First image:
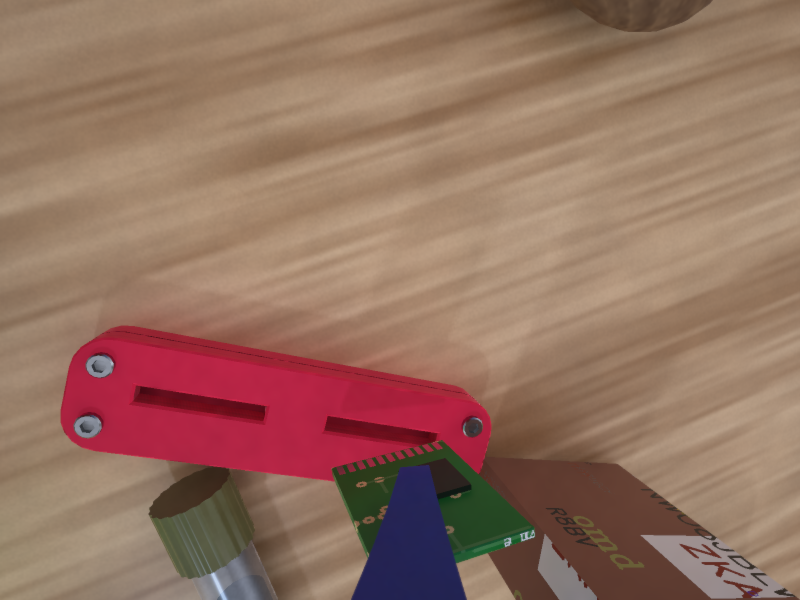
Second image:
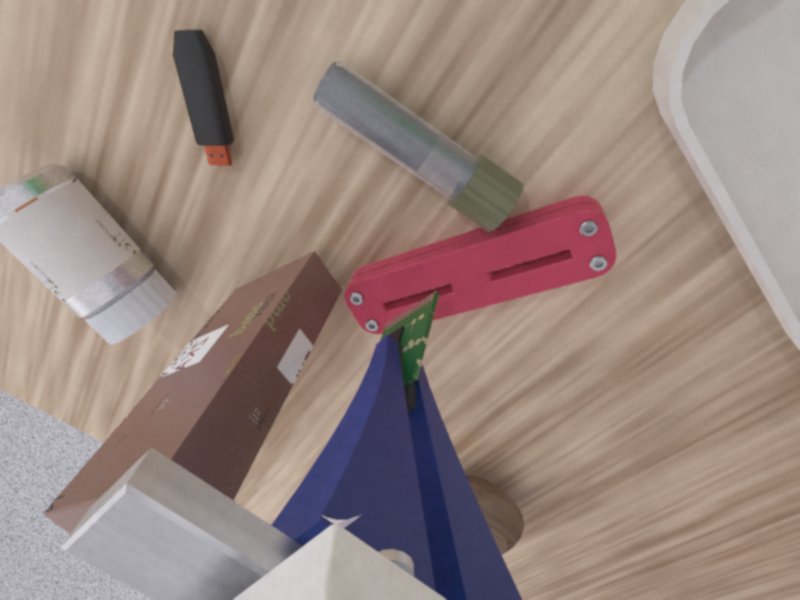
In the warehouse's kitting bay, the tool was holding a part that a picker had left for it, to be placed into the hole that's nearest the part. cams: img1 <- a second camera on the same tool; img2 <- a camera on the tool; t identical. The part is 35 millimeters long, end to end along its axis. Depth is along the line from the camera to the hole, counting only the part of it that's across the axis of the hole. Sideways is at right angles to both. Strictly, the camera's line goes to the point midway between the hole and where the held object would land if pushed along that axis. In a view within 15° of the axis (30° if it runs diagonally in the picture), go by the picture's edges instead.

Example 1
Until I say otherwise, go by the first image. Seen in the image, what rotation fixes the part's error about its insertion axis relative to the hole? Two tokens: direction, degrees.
clockwise 21
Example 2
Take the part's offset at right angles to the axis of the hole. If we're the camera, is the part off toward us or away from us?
away from us
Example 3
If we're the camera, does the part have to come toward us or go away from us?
toward us
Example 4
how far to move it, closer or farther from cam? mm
closer, 1.2 mm
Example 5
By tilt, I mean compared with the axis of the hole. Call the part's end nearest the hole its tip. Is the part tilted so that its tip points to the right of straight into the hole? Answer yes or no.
no
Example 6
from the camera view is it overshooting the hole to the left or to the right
to the left
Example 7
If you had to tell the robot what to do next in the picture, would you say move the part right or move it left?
I'd say move it right.
